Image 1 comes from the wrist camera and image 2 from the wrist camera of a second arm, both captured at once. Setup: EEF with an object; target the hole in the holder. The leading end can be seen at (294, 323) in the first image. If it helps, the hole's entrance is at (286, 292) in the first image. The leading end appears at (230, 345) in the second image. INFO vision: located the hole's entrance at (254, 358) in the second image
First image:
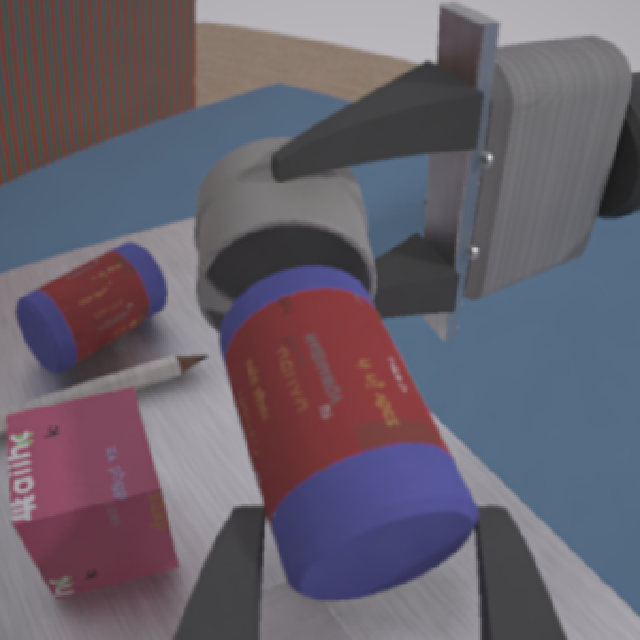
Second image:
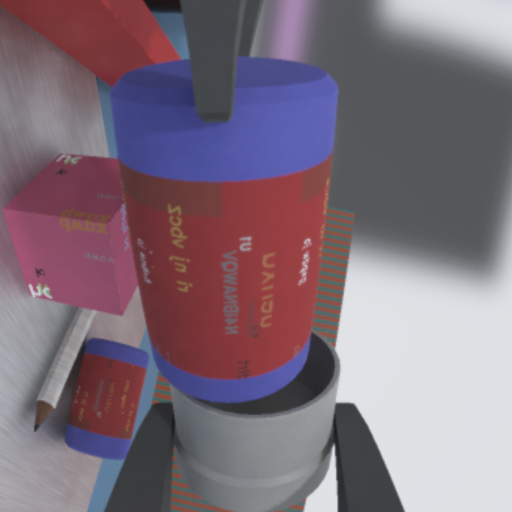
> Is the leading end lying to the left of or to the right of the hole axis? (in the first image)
right

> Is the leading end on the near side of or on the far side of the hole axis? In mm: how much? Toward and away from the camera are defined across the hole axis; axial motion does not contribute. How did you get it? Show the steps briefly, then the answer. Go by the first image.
The first image: leading end at (294, 323), hole at (286, 292)
The second image: leading end at (230, 345), hole at (254, 358)
Let g be the gap along the axis, d the offset away from the first image's camera, and s the offset to the right in the first image
s ≈ 1.1 mm
In the first image it looks 7.9 mm out along the axis: 0.68 g + 0.73 d = 7.9
In the second image it looks -6.1 mm across the axis (right is positive): -1.0 d = -6.1
Solving: g = 5.1 mm, d = 6.1 mm
So: 6.1 mm to the far side

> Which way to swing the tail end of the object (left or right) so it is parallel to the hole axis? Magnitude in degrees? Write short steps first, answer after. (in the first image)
Leading end at (294, 323)
50 mm back along its center line: (360, 490)
If it were straight, that would be at (315, 500)
The difference has a component of 45.6 px right
At about 4.91 px/mm, that's 45.6 / 4.91 = 9.3 mm
Its tail end leans asin(9.3 / 50) = 11° that way, so its leading end points left
So: 11 degrees left
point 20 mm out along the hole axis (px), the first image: (293, 352)
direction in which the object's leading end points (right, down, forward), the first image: [-0.33, -0.73, 0.60]
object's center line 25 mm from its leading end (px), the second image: (227, 264)
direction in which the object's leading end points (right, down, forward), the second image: [-0.01, 0.77, 0.64]
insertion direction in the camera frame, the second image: [0.00, 0.87, 0.48]
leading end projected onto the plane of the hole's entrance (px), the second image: (230, 361)
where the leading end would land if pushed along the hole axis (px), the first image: (293, 309)
